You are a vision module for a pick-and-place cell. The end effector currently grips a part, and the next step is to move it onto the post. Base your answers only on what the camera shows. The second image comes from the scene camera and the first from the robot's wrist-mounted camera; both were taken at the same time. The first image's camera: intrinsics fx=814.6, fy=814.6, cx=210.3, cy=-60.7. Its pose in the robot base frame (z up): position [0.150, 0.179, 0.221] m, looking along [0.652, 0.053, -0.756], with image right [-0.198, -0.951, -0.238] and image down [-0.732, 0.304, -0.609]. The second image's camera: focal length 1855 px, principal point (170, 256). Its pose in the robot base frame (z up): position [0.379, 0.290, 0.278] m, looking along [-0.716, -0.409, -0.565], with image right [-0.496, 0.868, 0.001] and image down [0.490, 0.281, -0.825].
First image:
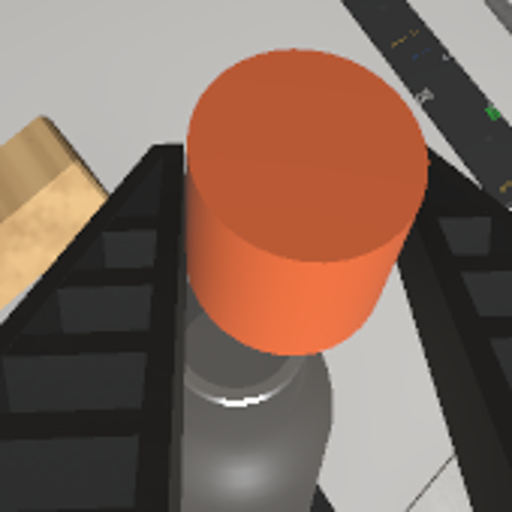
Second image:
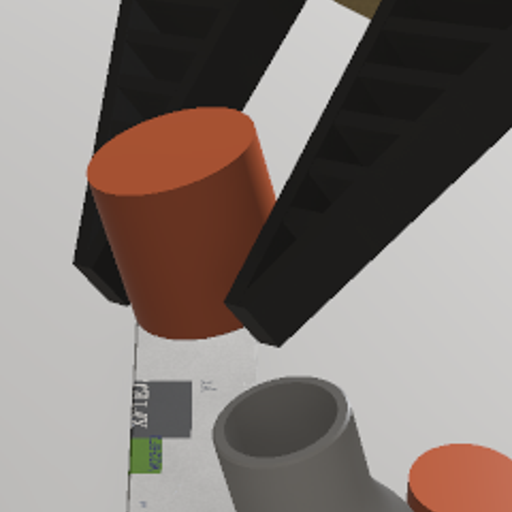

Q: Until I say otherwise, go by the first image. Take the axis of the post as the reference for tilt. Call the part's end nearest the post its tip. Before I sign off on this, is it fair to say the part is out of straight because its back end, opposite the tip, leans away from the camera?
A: No
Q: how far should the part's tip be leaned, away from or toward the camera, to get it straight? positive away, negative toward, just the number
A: -2°
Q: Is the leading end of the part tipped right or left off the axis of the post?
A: left
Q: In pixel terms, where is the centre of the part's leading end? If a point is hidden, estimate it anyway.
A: (284, 250)
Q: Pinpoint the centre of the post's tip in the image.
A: (234, 321)
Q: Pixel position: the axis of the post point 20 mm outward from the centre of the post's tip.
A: (235, 253)
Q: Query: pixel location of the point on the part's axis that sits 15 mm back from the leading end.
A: (297, 188)
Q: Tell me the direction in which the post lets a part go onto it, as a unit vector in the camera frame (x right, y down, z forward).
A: [0.01, 0.74, 0.68]
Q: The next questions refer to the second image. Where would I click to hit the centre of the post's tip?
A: (280, 419)
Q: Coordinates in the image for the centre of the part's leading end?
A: (216, 293)
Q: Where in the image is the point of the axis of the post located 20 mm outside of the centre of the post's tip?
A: (247, 311)
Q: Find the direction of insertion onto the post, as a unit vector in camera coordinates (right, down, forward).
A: [0.26, 0.82, 0.52]
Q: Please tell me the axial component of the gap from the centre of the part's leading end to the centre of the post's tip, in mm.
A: 21.5 mm
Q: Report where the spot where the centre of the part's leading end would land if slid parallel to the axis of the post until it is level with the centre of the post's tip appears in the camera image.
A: (252, 408)
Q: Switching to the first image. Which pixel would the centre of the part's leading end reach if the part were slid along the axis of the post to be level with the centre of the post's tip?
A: (276, 324)
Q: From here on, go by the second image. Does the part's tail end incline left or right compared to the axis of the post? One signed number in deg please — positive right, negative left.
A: 0
